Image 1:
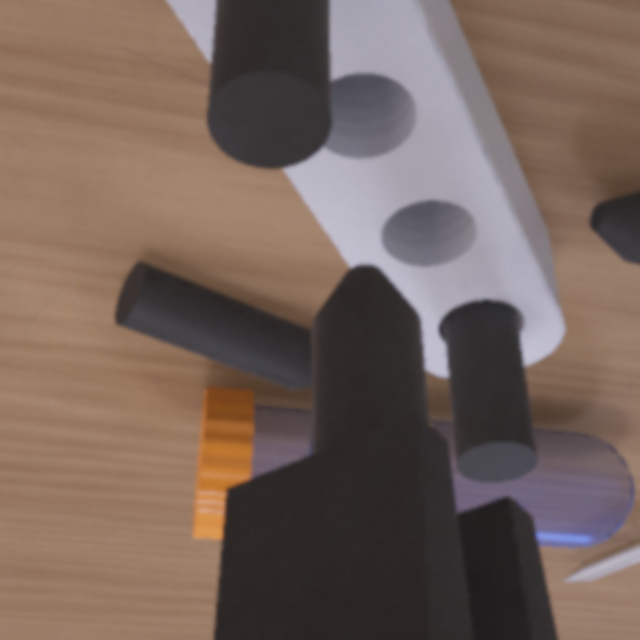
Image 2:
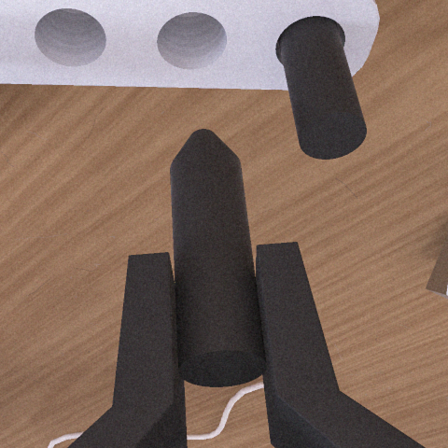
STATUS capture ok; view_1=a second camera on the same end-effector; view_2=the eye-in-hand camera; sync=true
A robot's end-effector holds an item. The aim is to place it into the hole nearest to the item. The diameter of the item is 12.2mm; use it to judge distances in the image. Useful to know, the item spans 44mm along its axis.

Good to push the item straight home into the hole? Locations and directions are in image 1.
Yes. It's lined up and straight, so guide it straight in.
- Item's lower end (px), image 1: (364, 277)
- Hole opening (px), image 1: (362, 117)
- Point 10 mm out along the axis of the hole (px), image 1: (364, 172)
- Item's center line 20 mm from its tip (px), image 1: (370, 424)
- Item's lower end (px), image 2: (202, 138)
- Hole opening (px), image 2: (191, 42)
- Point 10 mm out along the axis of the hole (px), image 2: (194, 75)
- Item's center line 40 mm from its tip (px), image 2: (220, 343)
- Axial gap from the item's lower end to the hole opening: 27.1 mm
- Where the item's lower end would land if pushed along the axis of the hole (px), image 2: (194, 40)
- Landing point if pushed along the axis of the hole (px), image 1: (358, 115)
